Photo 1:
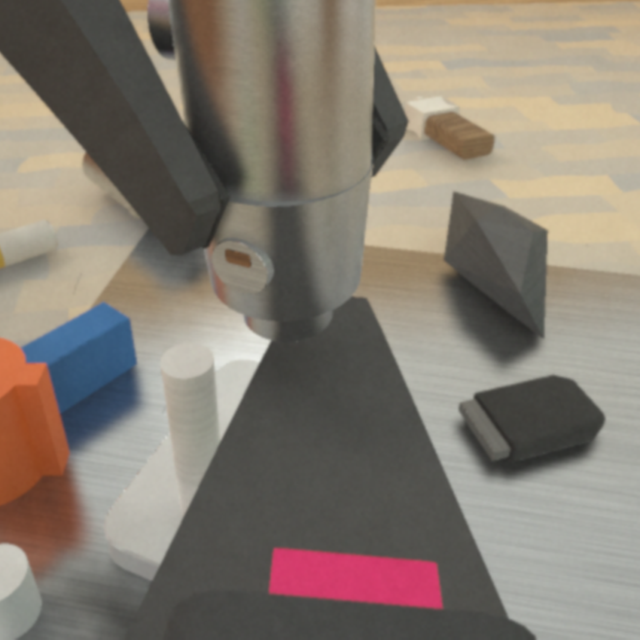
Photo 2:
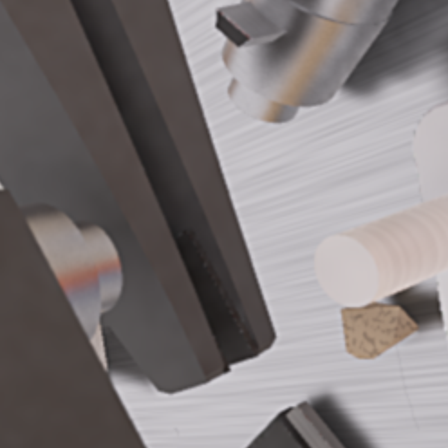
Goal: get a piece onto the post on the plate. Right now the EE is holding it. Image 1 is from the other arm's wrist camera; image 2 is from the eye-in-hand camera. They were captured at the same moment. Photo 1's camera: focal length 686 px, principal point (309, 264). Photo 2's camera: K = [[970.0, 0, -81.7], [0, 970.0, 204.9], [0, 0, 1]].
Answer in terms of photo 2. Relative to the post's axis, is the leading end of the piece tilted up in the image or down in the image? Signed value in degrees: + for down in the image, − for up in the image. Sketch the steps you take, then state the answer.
Leading end at (90, 266)
10 mm back along its center line: (49, 278)
If it were straight, that would be at (48, 280)
The difference has a component of 1.6 px up in the image
At about 5.38 px/mm, that's 1.6 / 5.38 = 0.3 mm
Its back end leans asin(0.3 / 10) = 2° that way, so its leading end points down in the image
Final answer: 2
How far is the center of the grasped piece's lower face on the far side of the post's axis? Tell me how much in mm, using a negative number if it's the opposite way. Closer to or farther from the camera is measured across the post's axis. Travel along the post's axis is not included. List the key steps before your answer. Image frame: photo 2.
Photo 2: leading end at (90, 266), post at (345, 271)
Photo 1: leading end at (288, 313), post at (187, 360)
Let g be the gap along the axis, d the offset away from photo 2's camera, and s the offset downward in photo 2
s ≈ -16.7 mm
In photo 2 it looks 40.6 mm out along the axis: 0.67 g + 0.74 d + 0.05 s = 40.6
In photo 1 it looks 6.7 mm out along the axis: 0.75 g - 0.22 d + 0.62 s = 6.7
Solving: g = 30.9 mm, d = 28.0 mm
Final answer: 28.0
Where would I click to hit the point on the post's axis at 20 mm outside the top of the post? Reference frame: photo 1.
(180, 295)
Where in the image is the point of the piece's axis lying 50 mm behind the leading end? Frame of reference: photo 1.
(275, 70)
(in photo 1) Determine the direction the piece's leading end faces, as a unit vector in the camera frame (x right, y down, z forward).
[0.02, 0.81, 0.58]
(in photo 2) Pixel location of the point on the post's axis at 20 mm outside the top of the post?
(266, 302)
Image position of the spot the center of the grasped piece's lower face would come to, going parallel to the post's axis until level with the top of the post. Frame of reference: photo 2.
(208, 226)
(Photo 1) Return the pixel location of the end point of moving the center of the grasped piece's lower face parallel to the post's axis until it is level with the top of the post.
(288, 420)
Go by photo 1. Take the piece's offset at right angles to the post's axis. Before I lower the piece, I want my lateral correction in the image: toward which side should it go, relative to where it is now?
The left.
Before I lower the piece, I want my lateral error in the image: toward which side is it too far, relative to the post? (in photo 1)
The right.
